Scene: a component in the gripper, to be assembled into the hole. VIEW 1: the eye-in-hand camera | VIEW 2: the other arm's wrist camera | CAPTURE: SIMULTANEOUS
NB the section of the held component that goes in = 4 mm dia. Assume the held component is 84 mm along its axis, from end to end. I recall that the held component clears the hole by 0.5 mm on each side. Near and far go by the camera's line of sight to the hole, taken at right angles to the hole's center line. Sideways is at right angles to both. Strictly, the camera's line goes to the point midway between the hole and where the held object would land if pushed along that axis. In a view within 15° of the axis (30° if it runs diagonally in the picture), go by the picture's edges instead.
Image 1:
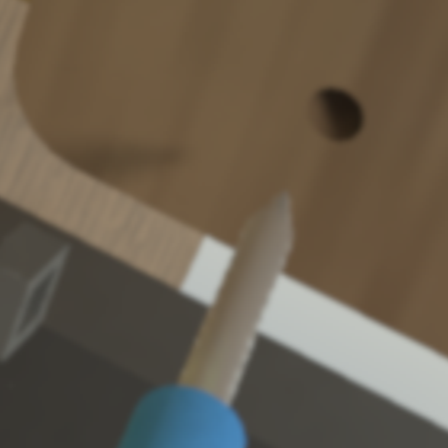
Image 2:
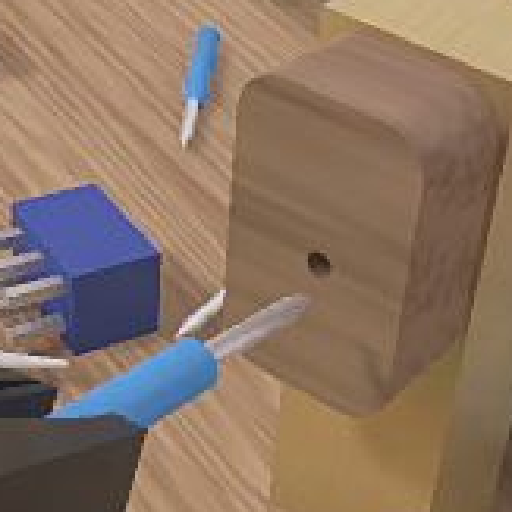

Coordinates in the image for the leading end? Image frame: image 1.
[284, 193]
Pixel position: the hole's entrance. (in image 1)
[335, 114]
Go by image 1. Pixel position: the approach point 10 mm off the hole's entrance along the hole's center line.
[295, 165]
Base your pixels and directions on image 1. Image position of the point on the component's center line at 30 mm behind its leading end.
[193, 418]
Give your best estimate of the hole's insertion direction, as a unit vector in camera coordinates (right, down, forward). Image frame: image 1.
[0.42, -0.39, 0.82]
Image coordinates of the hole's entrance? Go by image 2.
[318, 264]
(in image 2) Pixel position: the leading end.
[310, 296]
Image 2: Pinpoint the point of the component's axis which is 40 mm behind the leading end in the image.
[158, 386]
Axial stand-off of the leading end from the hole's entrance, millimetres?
8.0 mm
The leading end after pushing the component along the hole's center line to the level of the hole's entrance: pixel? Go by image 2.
[338, 276]
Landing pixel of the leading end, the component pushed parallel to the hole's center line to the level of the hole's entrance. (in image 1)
[316, 152]
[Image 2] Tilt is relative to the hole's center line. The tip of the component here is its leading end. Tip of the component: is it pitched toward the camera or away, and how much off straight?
Away, 9°
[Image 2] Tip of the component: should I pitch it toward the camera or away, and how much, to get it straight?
Toward, 9°
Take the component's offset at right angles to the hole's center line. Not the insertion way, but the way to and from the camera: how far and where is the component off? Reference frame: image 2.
2.3 mm too close to the camera
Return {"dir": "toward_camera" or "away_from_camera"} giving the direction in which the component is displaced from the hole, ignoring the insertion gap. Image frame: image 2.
{"dir": "toward_camera"}
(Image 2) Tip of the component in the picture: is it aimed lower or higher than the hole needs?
lower
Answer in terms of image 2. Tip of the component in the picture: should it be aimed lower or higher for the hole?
higher
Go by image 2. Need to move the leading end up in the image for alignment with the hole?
Yes
